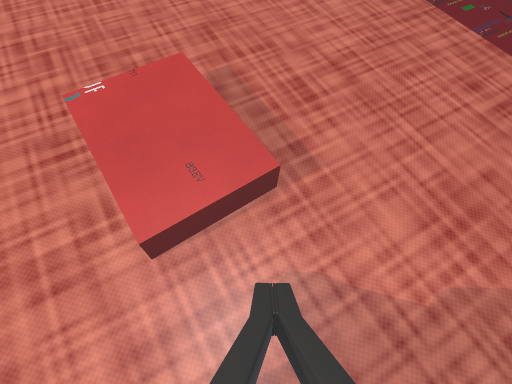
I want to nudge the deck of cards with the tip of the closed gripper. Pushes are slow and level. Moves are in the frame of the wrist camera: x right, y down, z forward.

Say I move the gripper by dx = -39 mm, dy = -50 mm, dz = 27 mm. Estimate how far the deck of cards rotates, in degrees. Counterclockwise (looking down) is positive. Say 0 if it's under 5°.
0

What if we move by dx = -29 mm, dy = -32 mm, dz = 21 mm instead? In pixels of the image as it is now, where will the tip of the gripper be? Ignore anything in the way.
(202, 204)

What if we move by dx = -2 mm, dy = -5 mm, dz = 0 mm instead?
(265, 280)
